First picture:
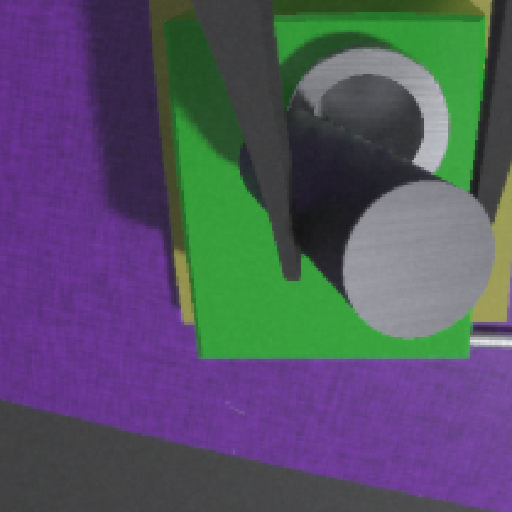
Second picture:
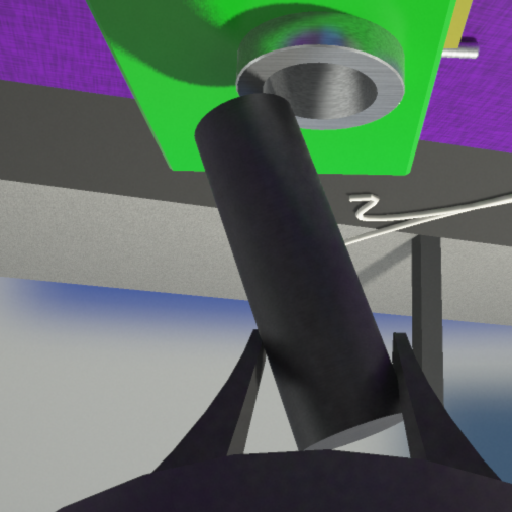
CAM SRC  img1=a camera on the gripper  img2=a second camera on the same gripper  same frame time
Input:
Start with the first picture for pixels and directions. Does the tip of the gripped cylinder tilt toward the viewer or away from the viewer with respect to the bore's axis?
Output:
Away
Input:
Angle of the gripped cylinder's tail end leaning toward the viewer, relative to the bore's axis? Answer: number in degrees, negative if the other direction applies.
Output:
10
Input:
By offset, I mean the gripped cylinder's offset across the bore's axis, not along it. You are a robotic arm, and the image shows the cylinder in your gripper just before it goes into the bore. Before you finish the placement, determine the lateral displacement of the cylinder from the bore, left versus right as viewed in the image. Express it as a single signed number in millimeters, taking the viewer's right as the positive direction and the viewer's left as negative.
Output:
-16.9 mm
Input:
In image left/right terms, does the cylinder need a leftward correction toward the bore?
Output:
No
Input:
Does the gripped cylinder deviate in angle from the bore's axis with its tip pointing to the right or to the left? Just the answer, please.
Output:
Left
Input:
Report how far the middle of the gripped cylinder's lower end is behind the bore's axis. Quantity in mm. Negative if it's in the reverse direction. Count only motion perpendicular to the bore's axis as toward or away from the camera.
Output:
10.5
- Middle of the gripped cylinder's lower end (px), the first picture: [290, 160]
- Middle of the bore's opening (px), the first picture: [367, 128]
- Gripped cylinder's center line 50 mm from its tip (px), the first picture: [356, 210]
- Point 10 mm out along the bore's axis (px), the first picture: [367, 139]
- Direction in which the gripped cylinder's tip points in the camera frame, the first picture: [-0.35, -0.43, 0.83]
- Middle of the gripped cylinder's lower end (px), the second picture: [243, 125]
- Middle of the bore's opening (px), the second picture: [320, 93]
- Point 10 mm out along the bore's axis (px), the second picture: [319, 130]
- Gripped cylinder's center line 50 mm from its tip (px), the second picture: [309, 305]
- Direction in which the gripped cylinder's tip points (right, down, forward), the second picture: [-0.33, -0.88, 0.33]
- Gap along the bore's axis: 6.0 mm
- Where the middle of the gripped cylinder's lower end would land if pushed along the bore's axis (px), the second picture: [245, 103]
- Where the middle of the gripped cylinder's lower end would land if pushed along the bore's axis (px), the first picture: [292, 153]
